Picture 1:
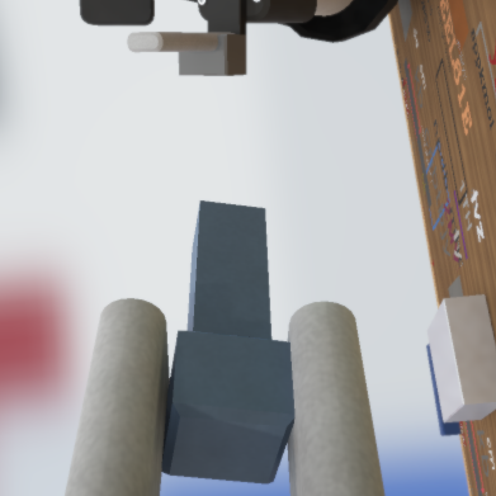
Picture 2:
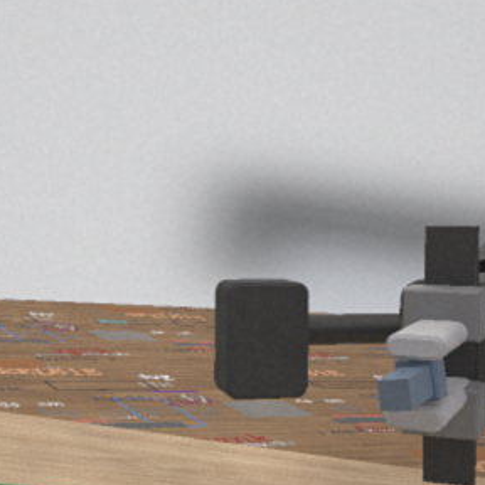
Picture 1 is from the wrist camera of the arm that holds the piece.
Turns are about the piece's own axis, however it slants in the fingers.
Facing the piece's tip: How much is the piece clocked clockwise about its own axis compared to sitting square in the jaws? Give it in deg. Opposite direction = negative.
-8.0
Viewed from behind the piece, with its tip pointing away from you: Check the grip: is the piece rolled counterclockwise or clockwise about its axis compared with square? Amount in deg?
clockwise, 8.0°
